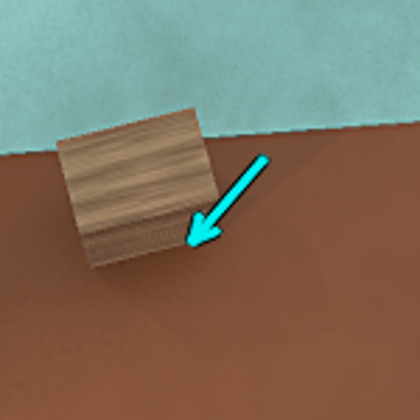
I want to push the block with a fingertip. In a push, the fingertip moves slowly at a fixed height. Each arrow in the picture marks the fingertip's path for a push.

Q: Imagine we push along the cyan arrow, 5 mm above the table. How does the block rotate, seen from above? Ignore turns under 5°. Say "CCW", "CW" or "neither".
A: CW
